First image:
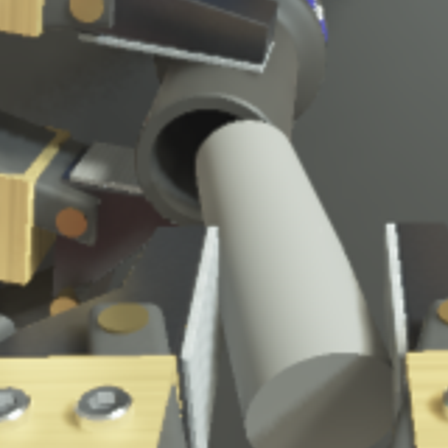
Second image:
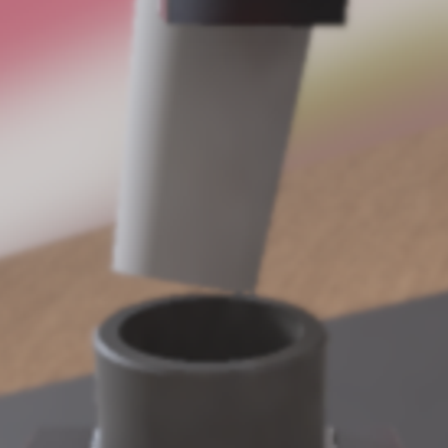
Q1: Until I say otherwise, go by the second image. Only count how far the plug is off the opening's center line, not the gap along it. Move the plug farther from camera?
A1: No
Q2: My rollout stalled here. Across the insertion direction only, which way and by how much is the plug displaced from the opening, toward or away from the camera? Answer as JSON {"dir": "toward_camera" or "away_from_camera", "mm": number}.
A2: {"dir": "away_from_camera", "mm": 4.5}
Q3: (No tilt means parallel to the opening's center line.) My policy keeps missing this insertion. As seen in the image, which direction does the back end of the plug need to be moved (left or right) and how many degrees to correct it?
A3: Left, 10 degrees
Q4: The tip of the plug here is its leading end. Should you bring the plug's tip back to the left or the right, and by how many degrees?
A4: The right, 10°
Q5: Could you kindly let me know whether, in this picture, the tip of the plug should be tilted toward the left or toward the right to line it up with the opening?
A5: The tip should be tilted toward the right.
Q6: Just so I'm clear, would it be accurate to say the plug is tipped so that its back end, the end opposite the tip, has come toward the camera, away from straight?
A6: No
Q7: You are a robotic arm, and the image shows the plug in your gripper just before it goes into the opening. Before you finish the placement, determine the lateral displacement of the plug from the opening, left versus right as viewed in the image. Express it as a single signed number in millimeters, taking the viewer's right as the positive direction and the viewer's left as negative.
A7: -2.2 mm
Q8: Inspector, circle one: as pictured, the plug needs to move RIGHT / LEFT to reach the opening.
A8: Right
